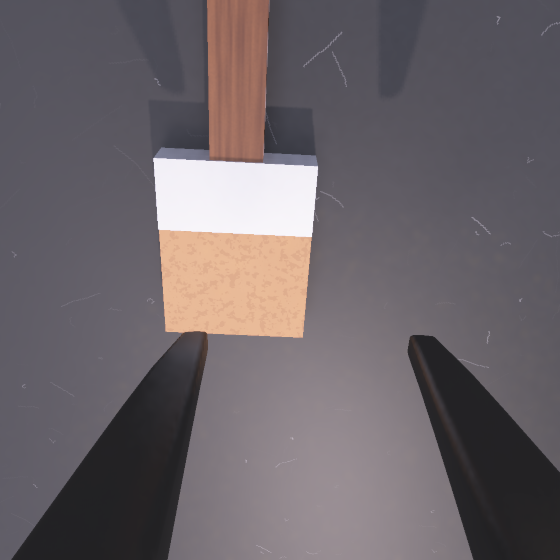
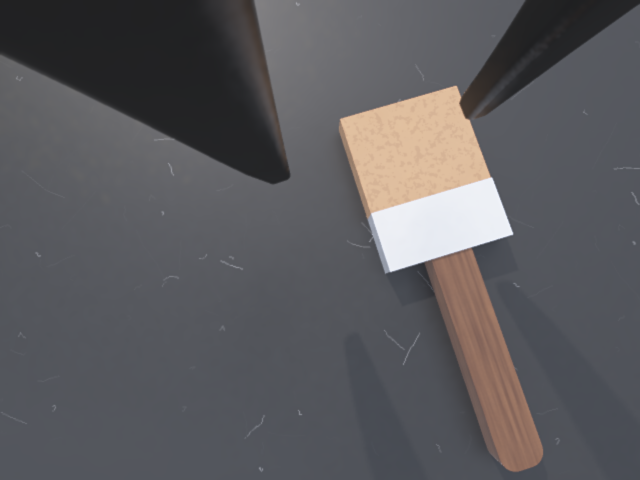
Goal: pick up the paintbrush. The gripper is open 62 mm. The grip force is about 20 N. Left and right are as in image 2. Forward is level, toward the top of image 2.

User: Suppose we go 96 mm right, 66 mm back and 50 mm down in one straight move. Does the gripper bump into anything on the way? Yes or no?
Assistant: Yes
